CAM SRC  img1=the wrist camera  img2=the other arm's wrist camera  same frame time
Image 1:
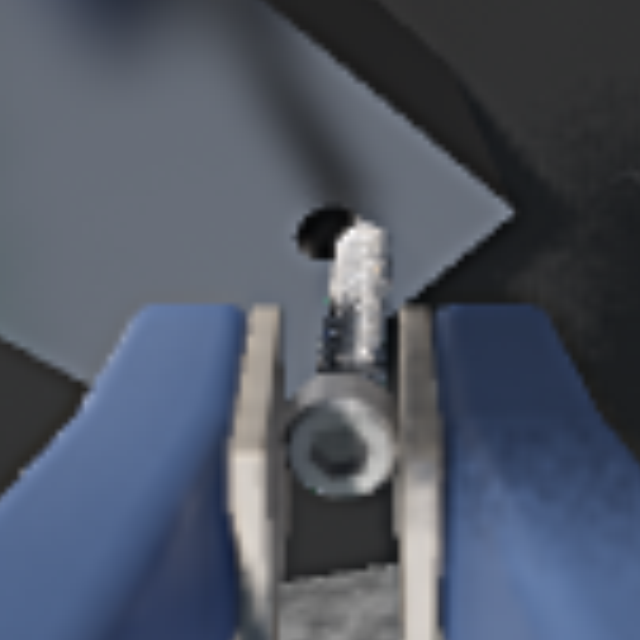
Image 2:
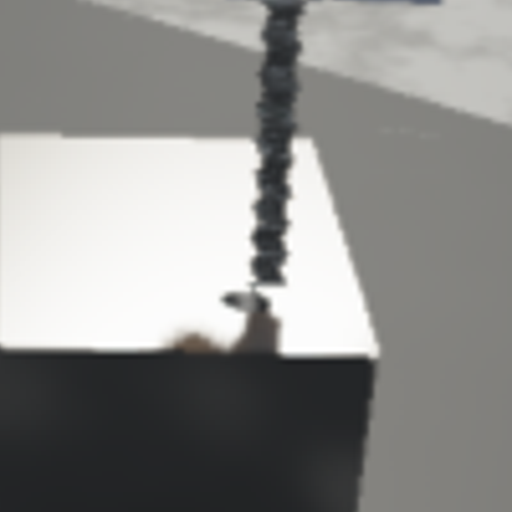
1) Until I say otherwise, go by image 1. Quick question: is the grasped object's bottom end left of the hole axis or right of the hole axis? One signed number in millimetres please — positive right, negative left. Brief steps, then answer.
Tip at (365, 249), hole at (329, 233)
Gap along the axis ≈ 3.1 mm
Pushed straight in, it lands at (359, 231)
Its miss has a component of 29.1 px right
Scale that way ≈ 9.46 px/mm
Offset = 29.1 / 9.46 = 3.1 mm
Final answer: 3.1
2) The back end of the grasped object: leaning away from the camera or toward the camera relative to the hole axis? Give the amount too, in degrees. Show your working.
Tip at (365, 249)
30 mm back along its center line: (347, 386)
If it were straight, that would be at (432, 458)
The difference has a component of 75.2 px toward the camera
At about 7.62 px/mm, that's 75.2 / 7.62 = 9.9 mm
Its back end leans asin(9.9 / 30) = 19° that way, so its tip points away from the camera
Final answer: Toward, 19°
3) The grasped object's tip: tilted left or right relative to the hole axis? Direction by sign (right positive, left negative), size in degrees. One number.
10
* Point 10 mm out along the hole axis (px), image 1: (347, 295)
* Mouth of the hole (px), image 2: (245, 301)
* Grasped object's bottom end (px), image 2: (267, 287)
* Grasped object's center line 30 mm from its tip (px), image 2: (281, 49)
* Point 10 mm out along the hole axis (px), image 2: (252, 230)
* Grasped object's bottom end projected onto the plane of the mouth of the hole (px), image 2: (264, 309)
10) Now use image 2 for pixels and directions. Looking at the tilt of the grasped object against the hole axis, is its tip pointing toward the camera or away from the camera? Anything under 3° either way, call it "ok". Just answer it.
Toward
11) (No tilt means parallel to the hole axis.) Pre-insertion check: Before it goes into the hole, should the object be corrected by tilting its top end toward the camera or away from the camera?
Its top end should be tilted 22° toward the camera.
